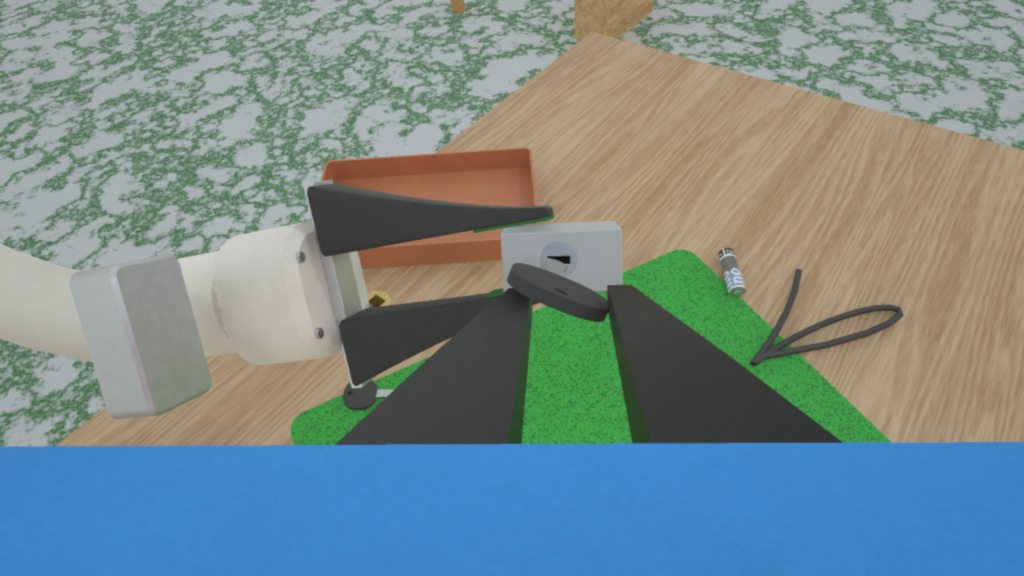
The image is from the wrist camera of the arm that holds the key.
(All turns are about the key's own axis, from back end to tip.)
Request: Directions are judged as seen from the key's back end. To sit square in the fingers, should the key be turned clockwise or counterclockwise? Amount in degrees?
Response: Counterclockwise, 24 deg
